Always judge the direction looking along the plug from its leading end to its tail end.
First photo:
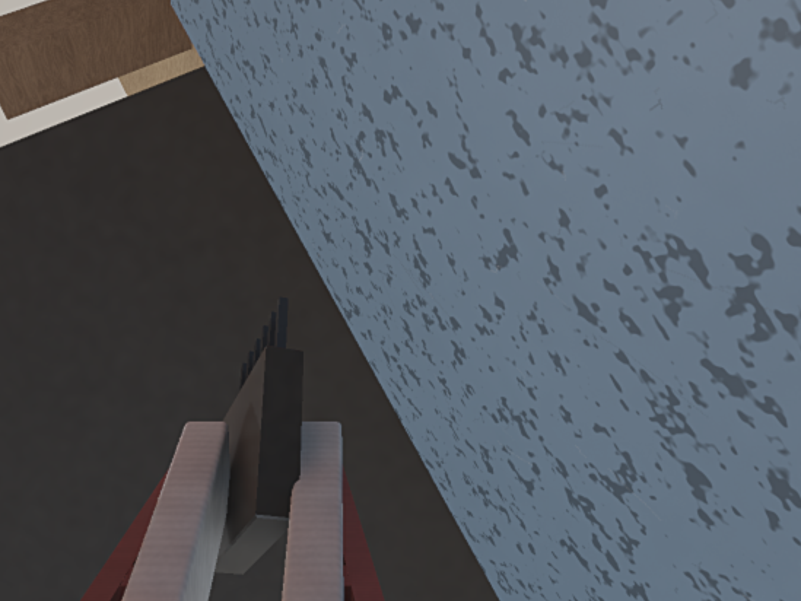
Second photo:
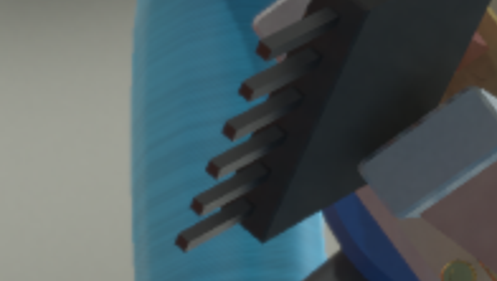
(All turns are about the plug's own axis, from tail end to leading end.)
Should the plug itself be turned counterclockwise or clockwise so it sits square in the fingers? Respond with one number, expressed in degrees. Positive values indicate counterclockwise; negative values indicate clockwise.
-19
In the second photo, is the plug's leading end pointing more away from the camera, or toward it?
toward
